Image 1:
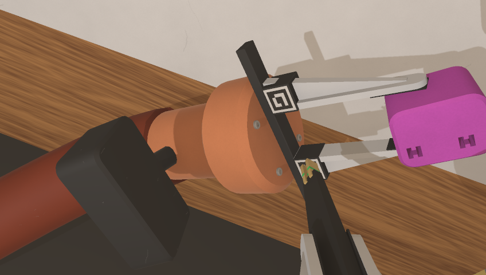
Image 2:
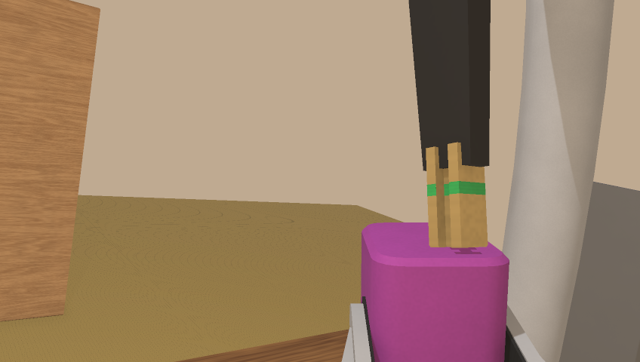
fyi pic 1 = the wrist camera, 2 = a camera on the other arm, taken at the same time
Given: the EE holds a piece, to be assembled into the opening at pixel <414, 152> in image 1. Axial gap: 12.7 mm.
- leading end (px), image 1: [308, 164]
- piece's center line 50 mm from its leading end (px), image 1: [328, 242]
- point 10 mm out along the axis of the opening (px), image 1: [417, 165]
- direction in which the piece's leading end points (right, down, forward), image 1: [0.02, -0.46, 0.89]
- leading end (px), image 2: [458, 247]
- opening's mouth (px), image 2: [465, 250]
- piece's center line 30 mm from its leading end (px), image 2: [449, 36]
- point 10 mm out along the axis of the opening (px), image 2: [467, 207]
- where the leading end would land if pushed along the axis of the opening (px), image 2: [455, 335]
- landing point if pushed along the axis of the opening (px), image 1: [310, 149]

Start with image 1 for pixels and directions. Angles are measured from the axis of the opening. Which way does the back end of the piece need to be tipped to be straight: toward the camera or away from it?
The back end needs to be tipped away from the camera.

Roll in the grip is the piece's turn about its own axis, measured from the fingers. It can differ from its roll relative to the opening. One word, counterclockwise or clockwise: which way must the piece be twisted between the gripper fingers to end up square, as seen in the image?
counterclockwise

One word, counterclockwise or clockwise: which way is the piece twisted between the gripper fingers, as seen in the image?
clockwise

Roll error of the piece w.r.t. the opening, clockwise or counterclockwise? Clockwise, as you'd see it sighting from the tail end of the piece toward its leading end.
counterclockwise

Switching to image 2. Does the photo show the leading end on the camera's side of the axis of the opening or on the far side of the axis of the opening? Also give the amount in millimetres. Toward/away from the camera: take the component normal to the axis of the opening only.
camera's side, 46.3 mm

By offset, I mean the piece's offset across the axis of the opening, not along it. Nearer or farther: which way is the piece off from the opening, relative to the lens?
Nearer
